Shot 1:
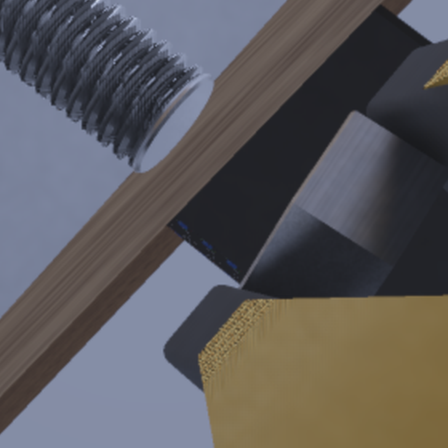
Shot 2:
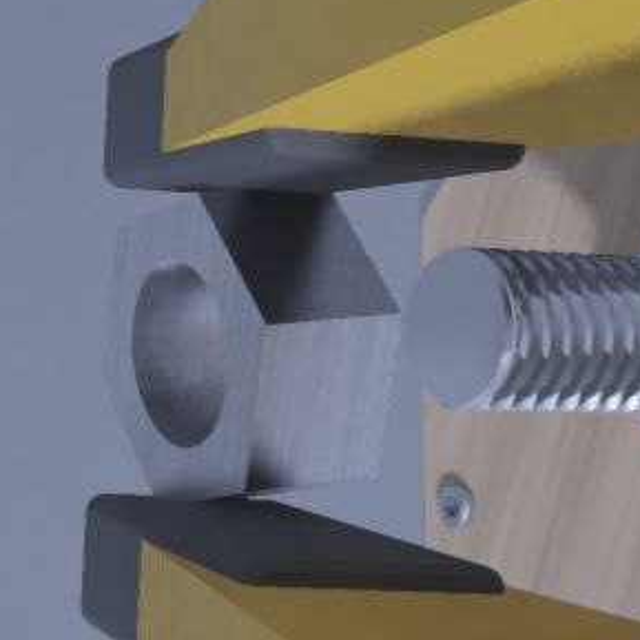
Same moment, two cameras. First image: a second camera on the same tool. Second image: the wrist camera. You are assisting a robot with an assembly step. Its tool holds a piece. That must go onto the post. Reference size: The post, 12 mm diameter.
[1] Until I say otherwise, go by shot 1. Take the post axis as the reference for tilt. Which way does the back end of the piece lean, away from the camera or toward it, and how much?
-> Away from the camera, 4 degrees.
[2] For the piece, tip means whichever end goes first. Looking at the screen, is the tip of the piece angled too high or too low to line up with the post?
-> Too low
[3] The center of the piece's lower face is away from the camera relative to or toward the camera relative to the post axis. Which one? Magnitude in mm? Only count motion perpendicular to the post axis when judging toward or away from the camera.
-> 1.0 mm toward
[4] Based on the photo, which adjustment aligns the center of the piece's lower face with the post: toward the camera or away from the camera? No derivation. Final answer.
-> Away
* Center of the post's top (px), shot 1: (177, 126)
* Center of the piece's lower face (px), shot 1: (296, 200)
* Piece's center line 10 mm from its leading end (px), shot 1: (389, 260)
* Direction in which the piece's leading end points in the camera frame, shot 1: [-0.83, -0.54, 0.12]
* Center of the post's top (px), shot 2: (453, 328)
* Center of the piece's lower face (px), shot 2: (309, 342)
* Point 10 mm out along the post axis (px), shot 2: (338, 324)
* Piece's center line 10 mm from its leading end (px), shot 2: (180, 354)
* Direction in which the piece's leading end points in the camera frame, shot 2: [0.91, -0.06, 0.40]
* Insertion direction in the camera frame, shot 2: [0.90, 0.04, 0.44]
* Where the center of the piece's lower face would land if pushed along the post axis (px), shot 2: (464, 347)
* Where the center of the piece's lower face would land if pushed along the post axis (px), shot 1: (185, 113)
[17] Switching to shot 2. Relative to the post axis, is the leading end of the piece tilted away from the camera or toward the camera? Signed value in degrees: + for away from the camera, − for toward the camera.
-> -3
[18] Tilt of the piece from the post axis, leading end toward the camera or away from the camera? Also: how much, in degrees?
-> 3° toward
